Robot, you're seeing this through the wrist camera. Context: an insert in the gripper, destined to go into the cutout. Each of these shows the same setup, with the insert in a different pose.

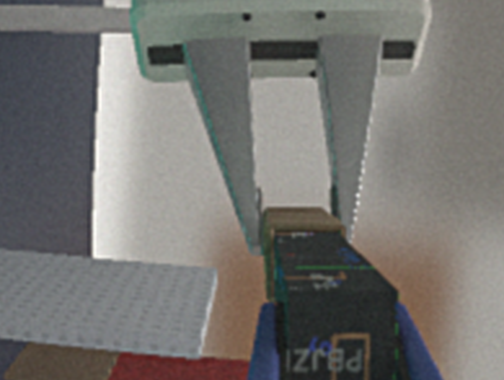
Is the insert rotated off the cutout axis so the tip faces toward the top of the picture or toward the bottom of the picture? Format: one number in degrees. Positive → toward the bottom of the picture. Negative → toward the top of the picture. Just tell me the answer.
0.0
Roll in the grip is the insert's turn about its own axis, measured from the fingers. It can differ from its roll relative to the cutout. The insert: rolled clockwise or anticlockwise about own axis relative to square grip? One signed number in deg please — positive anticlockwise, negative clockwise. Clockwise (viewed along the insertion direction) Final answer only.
0.0
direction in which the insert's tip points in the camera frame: [0.00, -0.19, 0.98]
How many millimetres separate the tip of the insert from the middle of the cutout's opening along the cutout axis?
Unclear from nearly end-on: roughly 0 to 20 mm. A look from the side would help.

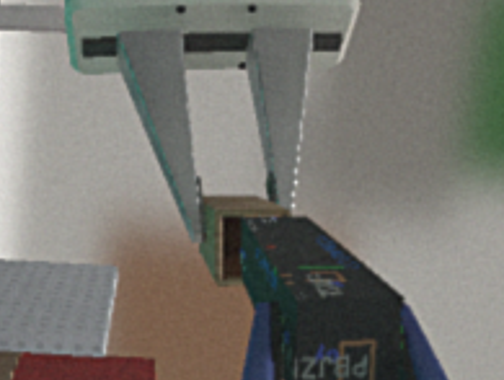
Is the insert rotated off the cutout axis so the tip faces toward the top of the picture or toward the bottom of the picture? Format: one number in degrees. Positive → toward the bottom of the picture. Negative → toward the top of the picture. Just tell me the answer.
-3.9
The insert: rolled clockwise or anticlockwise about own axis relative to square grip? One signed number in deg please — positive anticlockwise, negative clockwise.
-0.6
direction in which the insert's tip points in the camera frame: [-0.13, -0.26, 0.96]
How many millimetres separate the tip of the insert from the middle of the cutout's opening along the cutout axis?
Unclear from nearly end-on: roughly 4 to 30 mm. A look from the side would help.

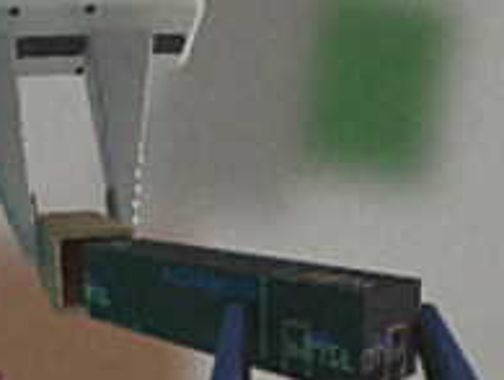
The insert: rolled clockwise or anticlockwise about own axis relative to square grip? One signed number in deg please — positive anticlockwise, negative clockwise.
-0.2
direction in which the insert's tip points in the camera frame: [-0.72, -0.14, 0.68]
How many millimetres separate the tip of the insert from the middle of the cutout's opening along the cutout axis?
Unclear from nearly end-on: roughly 4 to 28 mm. A look from the side would help.

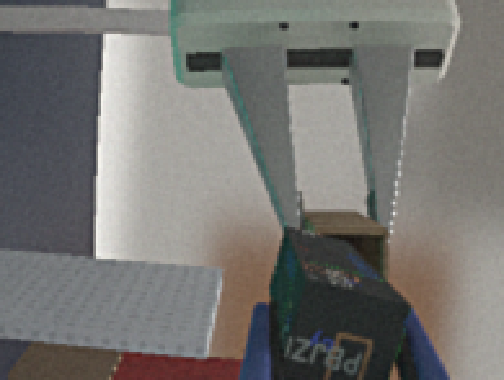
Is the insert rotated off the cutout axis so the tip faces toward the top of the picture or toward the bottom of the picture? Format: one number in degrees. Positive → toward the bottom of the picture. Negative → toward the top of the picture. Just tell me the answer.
0.0
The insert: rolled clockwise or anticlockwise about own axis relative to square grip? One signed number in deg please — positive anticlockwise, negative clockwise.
-14.6
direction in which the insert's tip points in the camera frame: [0.00, -0.19, 0.98]
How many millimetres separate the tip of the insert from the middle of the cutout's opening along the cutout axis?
Unclear from nearly end-on: roughly 5 to 31 mm. A look from the side would help.

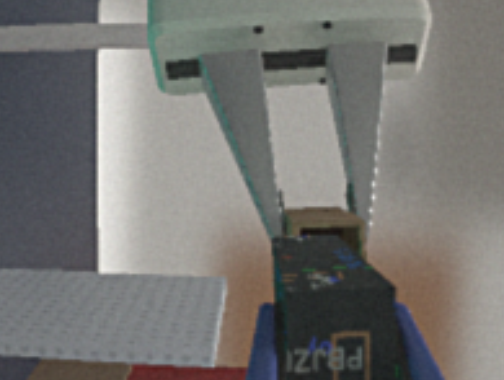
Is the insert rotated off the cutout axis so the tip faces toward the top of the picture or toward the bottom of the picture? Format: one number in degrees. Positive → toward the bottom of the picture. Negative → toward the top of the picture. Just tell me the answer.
0.1
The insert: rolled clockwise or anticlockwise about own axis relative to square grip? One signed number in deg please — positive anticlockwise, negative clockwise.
2.5
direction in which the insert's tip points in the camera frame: [-0.01, -0.18, 0.98]
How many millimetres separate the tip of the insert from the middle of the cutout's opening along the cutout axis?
Unclear from nearly end-on: roughly 12 to 40 mm. A look from the side would help.
